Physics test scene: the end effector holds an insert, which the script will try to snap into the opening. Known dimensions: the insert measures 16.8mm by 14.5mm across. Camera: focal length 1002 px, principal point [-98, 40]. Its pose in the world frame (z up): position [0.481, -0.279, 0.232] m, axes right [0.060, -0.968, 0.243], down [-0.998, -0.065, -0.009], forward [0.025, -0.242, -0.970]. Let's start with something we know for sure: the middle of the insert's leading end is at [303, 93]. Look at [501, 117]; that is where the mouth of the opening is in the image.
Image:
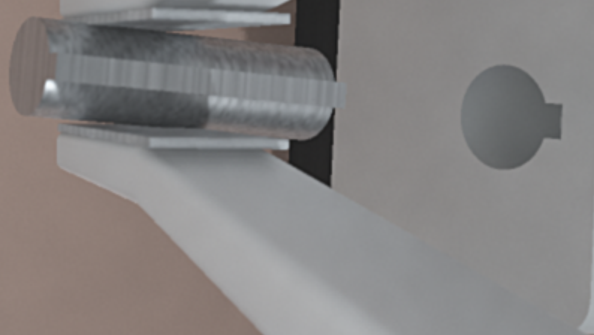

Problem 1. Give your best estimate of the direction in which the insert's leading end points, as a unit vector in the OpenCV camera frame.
[0.96, 0.10, 0.27]

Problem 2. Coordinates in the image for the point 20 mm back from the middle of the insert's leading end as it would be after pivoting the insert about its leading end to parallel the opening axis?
[189, 86]

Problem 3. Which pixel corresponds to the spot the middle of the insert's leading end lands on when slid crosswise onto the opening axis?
[367, 109]

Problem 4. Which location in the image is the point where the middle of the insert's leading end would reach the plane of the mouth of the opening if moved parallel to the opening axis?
[428, 101]

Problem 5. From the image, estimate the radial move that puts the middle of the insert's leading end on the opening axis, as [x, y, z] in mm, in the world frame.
[-1.7, 0.0, 14.6]

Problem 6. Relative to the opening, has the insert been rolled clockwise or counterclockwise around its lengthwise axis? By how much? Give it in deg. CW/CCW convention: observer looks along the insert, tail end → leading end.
1 deg counterclockwise

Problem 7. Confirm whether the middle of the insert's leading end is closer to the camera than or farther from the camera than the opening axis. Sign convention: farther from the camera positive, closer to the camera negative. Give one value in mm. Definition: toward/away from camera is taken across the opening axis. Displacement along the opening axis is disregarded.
+15

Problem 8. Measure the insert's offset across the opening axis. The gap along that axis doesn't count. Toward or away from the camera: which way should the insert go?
Toward the camera

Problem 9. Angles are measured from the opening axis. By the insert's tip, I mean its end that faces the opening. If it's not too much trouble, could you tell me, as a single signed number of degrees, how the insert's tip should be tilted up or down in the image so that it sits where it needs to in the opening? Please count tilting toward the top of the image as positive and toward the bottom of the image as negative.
+2°

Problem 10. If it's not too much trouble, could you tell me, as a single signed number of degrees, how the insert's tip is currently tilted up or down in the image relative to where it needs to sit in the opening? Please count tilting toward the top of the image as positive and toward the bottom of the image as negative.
-2°

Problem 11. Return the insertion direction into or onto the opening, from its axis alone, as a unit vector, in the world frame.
[0.00, -1.00, 0.00]

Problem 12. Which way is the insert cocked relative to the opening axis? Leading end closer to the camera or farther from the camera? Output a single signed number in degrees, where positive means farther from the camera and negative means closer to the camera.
+2

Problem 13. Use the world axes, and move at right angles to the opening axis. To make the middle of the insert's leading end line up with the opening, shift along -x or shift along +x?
-x

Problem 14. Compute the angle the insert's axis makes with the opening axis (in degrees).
3
